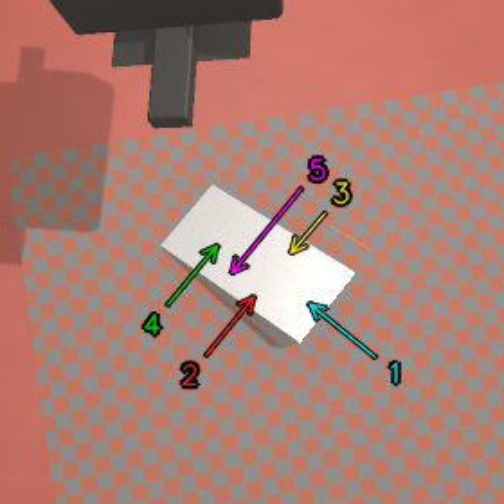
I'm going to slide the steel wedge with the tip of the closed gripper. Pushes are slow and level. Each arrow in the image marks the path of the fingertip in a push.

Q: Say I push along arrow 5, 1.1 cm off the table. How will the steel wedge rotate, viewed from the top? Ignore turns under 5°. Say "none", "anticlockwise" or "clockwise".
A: anticlockwise

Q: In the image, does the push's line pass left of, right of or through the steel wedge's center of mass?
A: Left of it

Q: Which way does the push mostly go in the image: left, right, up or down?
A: down

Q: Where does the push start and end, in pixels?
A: From (301, 188) to (232, 272)
